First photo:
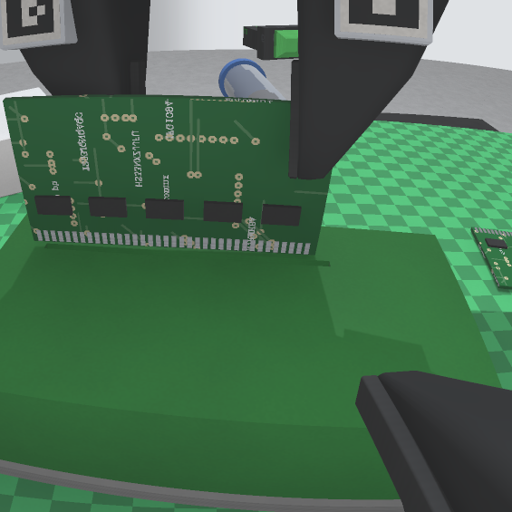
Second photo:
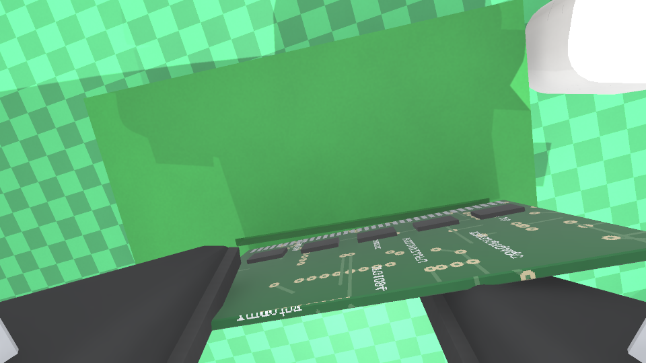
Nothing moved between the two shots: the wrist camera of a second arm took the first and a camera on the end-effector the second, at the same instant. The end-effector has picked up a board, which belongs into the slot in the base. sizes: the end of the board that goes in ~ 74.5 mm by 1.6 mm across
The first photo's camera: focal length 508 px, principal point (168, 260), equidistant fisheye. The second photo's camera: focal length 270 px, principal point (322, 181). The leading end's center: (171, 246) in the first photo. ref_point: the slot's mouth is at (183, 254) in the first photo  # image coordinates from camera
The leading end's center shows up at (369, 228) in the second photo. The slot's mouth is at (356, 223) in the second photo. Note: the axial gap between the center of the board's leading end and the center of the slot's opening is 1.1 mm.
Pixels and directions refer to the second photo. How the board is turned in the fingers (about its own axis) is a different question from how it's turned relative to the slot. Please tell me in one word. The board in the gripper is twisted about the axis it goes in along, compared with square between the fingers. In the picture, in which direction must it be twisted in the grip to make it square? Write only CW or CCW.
CW

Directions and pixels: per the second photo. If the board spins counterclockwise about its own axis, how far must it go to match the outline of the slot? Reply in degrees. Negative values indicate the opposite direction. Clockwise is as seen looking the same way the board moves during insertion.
-3

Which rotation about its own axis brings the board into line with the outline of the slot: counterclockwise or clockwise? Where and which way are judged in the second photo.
clockwise

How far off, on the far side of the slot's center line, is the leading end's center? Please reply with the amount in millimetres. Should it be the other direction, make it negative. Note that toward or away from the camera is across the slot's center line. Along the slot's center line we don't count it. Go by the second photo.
2.0

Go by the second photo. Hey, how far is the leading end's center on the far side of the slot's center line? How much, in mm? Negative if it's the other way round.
2.0

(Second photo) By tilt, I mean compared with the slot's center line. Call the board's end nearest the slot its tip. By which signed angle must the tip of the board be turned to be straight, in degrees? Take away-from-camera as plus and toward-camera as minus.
-7°

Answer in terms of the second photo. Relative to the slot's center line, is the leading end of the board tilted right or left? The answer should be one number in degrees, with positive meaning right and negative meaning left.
1
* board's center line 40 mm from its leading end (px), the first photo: (167, 102)
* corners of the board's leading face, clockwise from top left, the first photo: (41, 237), (308, 251), (309, 255), (39, 241)
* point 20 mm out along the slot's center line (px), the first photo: (181, 184)
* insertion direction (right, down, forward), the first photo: [0.03, 0.82, 0.57]
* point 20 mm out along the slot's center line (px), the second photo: (361, 252)
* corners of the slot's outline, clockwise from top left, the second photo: (237, 238), (486, 198), (487, 206), (239, 246)
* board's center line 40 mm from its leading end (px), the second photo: (385, 292)
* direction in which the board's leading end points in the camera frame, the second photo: [0.11, -0.05, 0.99]
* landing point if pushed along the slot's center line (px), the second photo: (369, 227)
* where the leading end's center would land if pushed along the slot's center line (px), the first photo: (171, 249)
